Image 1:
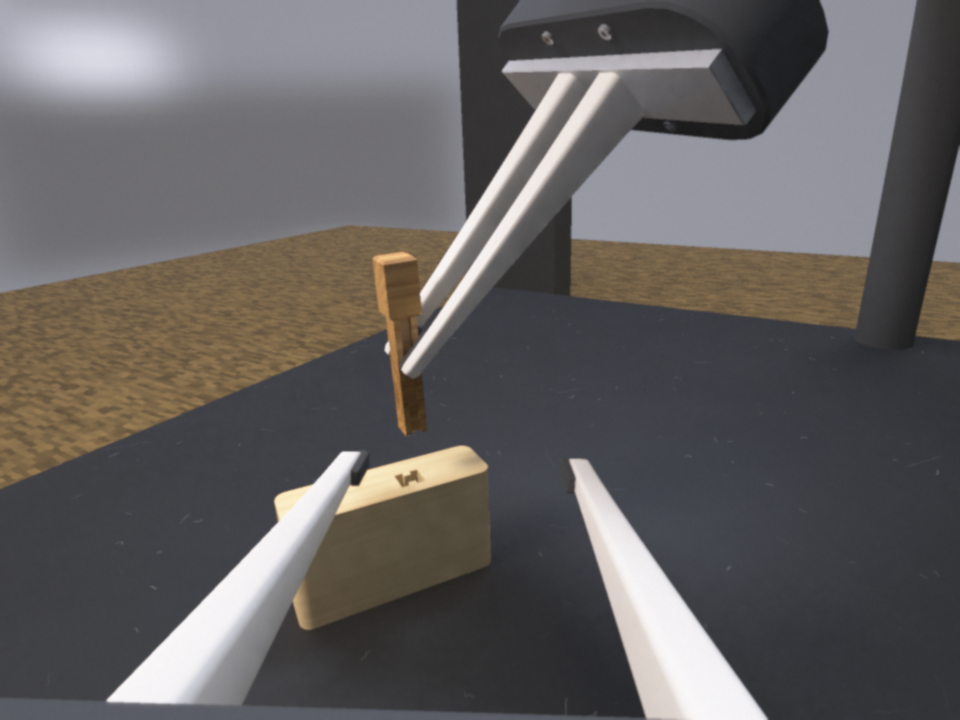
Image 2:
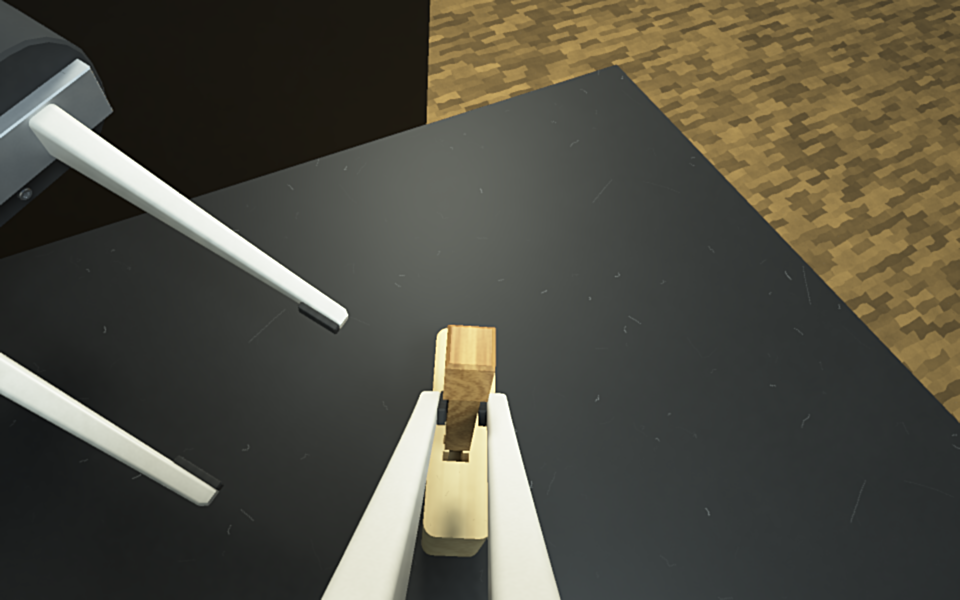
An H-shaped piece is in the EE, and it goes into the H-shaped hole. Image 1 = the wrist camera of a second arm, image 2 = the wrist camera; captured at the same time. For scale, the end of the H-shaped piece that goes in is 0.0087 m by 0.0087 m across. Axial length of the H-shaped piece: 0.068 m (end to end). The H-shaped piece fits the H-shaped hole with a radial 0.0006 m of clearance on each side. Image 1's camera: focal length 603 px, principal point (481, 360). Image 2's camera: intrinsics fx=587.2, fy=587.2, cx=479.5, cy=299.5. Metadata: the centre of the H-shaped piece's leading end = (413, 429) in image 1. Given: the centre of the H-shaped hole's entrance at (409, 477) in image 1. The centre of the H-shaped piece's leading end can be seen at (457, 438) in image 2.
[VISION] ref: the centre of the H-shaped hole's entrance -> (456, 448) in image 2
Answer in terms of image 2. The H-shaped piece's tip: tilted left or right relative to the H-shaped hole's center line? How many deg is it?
right, 1°
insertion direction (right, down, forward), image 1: [0.04, 0.94, 0.35]
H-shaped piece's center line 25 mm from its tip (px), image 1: (406, 370)

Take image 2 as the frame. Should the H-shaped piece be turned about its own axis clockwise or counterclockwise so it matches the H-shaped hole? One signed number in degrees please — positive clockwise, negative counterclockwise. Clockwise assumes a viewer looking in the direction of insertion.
0

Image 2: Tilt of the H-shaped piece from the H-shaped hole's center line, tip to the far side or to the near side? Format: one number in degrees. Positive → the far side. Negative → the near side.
-1
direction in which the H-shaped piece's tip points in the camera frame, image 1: [0.05, 0.92, 0.38]

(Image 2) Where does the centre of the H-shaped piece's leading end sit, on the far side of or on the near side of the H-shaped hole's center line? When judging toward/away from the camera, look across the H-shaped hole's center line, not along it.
near side

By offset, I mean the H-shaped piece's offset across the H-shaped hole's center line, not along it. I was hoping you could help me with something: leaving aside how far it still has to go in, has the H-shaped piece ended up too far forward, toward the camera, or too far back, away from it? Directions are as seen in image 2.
forward
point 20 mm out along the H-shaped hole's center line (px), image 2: (460, 431)
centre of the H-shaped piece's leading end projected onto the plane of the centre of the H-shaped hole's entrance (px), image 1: (417, 477)
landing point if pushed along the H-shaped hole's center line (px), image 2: (453, 455)
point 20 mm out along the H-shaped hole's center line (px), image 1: (405, 433)
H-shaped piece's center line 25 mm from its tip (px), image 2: (461, 411)

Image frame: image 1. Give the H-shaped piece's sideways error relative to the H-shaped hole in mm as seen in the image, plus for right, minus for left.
+2.9 mm

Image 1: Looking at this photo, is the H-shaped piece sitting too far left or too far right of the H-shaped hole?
It's sitting too far right.

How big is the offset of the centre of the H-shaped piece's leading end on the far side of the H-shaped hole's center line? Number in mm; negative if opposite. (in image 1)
+0.1
